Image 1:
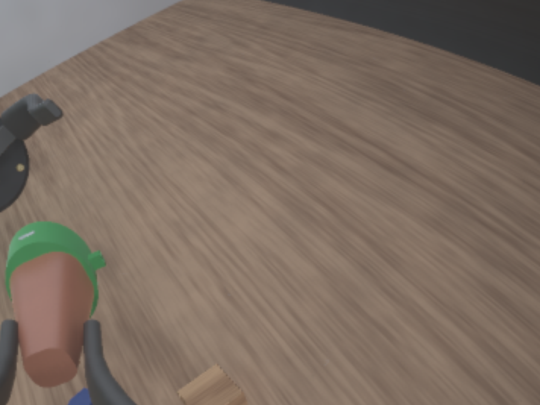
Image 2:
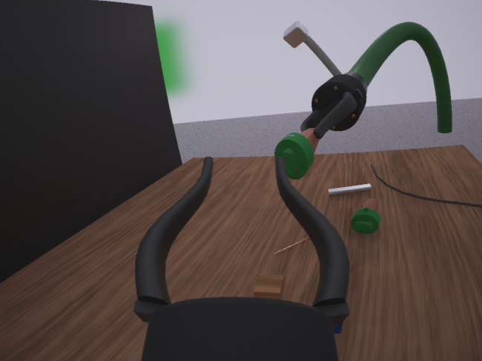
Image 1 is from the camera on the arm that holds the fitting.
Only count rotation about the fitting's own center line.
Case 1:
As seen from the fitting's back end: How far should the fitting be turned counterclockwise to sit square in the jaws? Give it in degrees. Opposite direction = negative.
-27
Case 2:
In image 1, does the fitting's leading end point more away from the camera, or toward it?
Away
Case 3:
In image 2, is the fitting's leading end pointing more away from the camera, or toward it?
Toward
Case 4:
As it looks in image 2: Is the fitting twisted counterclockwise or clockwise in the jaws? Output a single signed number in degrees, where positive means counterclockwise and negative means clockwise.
-27
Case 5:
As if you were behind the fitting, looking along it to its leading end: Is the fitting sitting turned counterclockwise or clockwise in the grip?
Counterclockwise
